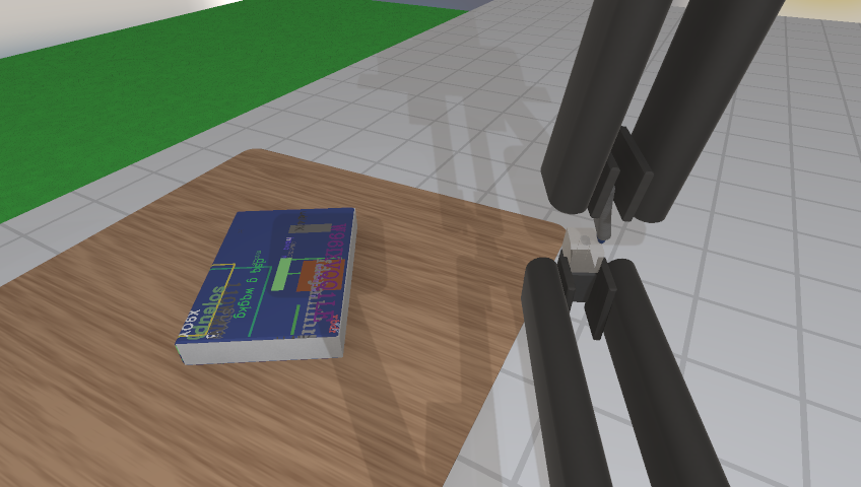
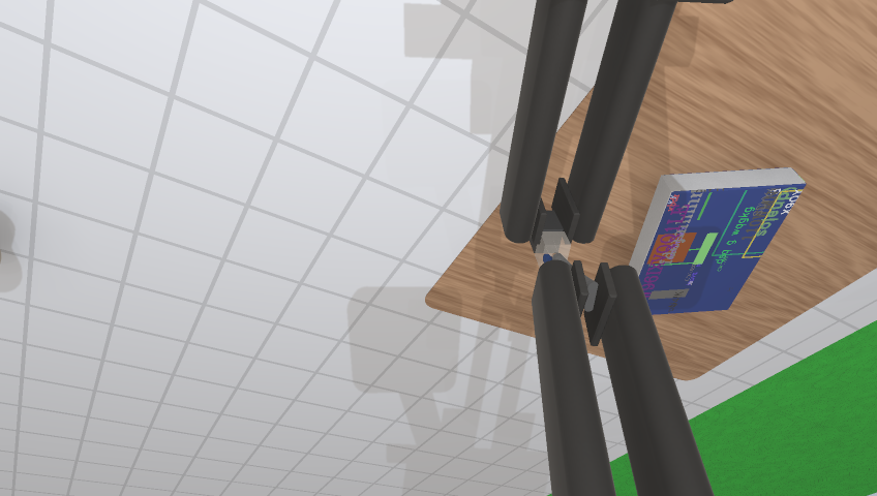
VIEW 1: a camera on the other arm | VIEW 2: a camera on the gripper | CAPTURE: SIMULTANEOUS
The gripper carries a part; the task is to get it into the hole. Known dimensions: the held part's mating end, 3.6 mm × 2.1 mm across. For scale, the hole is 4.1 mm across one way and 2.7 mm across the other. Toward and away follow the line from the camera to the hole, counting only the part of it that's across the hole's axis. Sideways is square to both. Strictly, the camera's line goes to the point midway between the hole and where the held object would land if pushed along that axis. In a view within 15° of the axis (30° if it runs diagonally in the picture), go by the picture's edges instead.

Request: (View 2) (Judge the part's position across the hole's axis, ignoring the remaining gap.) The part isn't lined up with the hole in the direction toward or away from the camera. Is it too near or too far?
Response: Too near
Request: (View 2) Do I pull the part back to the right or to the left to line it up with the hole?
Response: right
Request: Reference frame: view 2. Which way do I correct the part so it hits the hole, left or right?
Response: right
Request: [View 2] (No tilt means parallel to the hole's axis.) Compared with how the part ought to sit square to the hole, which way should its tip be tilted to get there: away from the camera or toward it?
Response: Toward it
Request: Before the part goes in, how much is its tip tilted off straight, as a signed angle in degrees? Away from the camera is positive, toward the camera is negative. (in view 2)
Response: +3°
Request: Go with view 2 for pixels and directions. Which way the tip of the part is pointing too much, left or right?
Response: It points too much to the left.
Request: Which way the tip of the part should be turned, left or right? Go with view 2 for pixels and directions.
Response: It should be turned to the right.
